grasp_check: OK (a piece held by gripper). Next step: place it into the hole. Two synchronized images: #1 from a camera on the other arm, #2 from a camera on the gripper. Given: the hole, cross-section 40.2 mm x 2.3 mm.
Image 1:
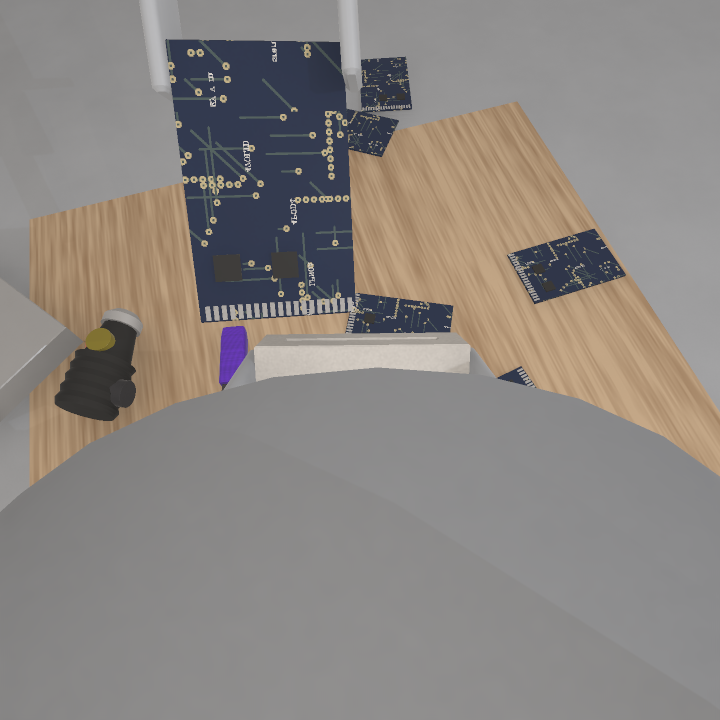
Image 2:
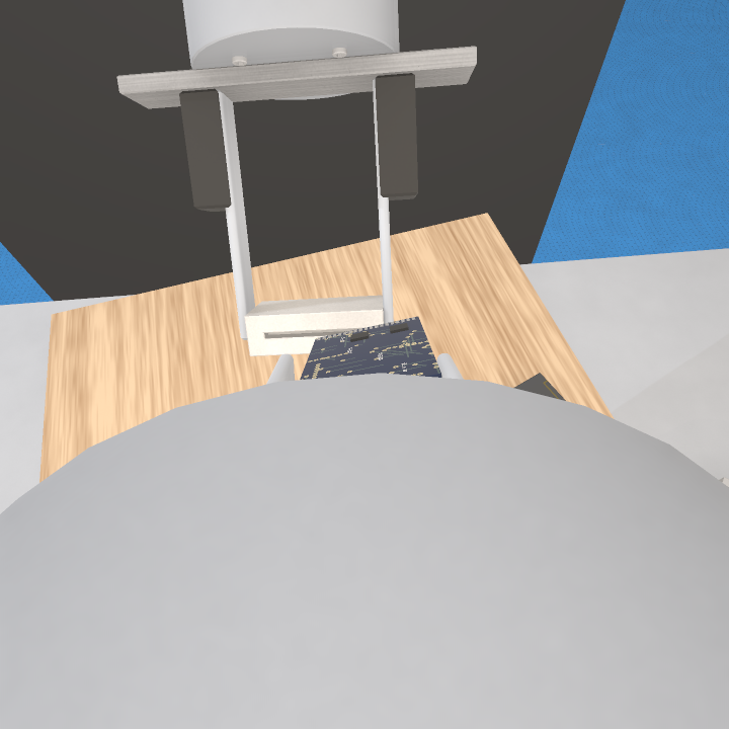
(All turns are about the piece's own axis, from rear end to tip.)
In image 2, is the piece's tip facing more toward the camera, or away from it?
Away
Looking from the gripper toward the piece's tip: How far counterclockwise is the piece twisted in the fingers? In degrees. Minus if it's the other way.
+13
